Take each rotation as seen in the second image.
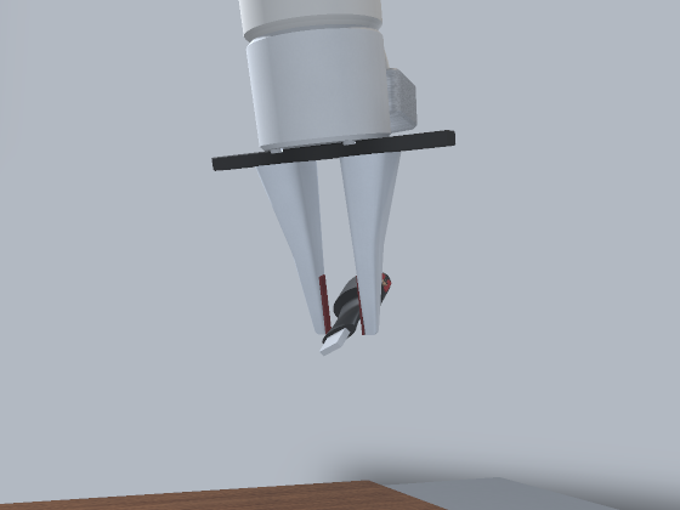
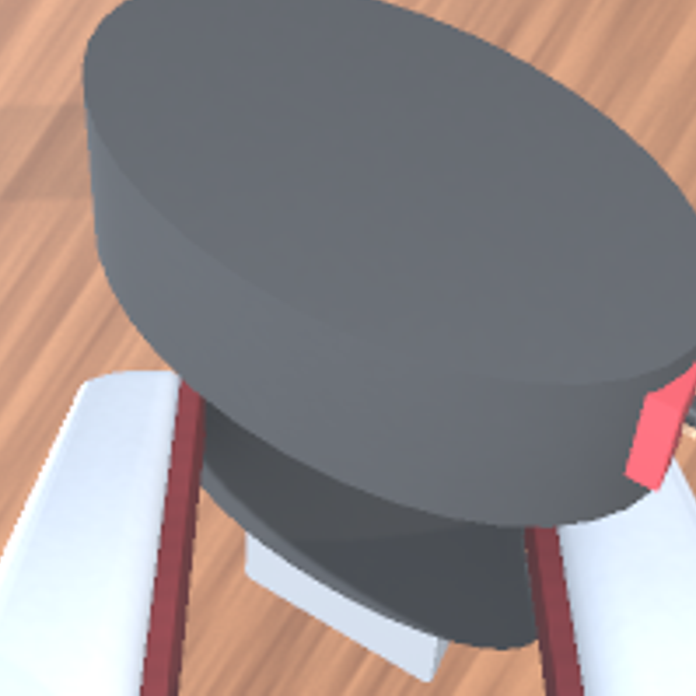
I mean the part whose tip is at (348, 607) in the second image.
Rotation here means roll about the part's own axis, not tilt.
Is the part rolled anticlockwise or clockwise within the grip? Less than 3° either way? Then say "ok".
Clockwise
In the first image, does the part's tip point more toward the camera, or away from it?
Toward
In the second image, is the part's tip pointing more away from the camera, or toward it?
Away
